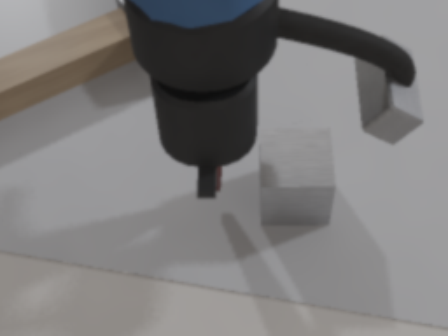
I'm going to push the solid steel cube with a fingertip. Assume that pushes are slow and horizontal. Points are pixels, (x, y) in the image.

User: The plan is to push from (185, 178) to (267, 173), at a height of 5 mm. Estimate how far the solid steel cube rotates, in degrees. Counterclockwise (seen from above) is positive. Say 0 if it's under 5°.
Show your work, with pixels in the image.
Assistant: In the image, it goes mostly right.
The center of mass is at (295, 177). Projected to the push's height, it's at (293, 192).
The push's line passes above the center of mass.
Pushing right, above the center of mass, turns it clockwise.
Answer: -7
